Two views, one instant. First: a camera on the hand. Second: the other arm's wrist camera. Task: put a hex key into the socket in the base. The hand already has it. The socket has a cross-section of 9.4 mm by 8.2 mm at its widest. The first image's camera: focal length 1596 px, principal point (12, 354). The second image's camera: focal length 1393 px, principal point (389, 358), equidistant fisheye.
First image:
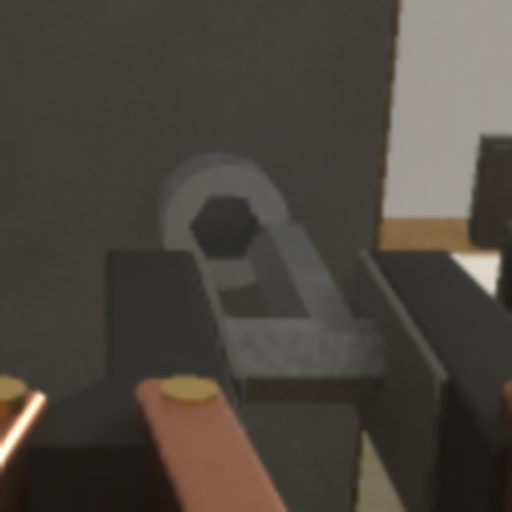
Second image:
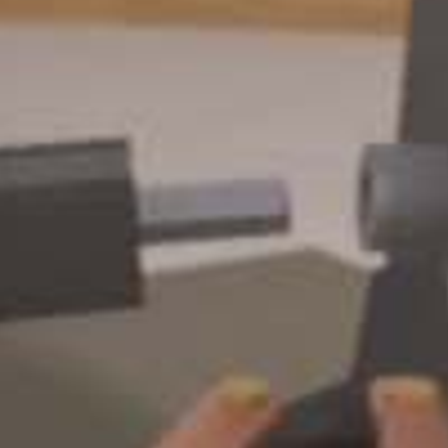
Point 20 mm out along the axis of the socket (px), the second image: (228, 192)
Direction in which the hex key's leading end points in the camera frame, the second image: [0.98, -0.09, 0.18]
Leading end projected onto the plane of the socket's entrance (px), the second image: (371, 208)
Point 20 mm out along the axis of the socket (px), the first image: (245, 261)
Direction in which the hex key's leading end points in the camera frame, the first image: [0.00, -0.38, 0.93]
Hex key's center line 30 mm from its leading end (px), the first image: (325, 343)
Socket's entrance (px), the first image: (226, 228)
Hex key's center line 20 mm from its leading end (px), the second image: (145, 216)
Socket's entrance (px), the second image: (365, 197)
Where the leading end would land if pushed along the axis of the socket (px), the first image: (266, 231)
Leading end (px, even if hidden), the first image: (279, 251)

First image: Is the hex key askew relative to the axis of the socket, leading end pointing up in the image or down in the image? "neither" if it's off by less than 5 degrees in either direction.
Up

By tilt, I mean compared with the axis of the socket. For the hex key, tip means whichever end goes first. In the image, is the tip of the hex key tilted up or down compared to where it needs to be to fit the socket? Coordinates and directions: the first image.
up
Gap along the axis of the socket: 12.1 mm
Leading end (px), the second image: (287, 205)
